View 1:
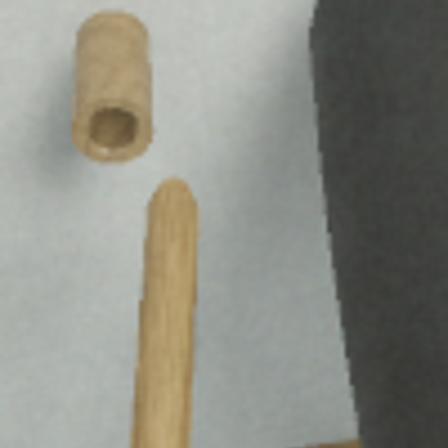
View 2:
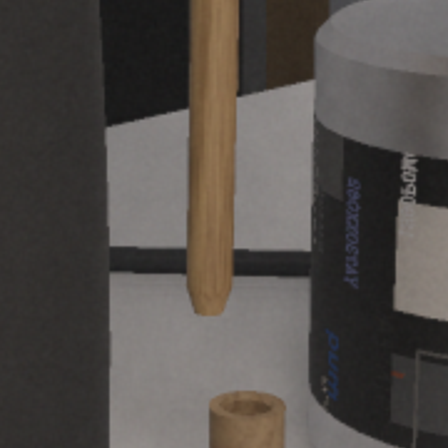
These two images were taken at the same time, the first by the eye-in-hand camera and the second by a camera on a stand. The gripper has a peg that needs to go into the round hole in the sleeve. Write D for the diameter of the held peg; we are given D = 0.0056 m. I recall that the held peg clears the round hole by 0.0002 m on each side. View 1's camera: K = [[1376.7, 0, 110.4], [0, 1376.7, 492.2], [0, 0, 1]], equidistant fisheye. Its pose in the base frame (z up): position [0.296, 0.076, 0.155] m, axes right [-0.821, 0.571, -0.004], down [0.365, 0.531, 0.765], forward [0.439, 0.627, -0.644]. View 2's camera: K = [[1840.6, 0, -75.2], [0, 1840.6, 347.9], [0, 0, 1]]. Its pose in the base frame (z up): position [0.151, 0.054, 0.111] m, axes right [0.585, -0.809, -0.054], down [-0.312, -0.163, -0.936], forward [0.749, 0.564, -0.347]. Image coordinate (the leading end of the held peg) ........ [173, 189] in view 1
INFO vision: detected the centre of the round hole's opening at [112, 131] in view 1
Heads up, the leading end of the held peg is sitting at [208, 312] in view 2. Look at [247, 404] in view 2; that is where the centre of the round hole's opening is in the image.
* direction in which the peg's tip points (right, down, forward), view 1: [0.06, -0.81, 0.59]
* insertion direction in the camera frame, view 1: [0.00, -0.77, 0.64]
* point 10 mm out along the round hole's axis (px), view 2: [247, 331]
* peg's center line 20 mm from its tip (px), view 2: [211, 150]
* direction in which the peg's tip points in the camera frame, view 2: [0.02, 0.96, 0.26]
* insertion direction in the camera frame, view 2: [0.05, 0.94, 0.35]
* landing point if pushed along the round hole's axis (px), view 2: [208, 420]
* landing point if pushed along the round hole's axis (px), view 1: [170, 115]

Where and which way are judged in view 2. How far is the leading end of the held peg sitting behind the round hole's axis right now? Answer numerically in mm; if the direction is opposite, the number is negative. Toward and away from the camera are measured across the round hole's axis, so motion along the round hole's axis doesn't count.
-5.3

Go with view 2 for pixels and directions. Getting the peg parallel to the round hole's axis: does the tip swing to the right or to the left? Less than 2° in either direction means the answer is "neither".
neither

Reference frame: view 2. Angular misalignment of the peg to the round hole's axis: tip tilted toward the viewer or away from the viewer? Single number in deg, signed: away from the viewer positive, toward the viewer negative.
-5.3

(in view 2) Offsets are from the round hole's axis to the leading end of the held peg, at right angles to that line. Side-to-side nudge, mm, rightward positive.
4.8 mm

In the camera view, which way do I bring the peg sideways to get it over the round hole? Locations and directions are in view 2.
To the right

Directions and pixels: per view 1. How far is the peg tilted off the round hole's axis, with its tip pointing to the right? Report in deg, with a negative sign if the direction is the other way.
3.6

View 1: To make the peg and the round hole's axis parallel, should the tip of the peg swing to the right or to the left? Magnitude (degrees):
left, 3.6°

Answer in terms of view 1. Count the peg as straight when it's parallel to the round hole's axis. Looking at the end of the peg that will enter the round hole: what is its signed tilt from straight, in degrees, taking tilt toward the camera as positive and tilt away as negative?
4.0°
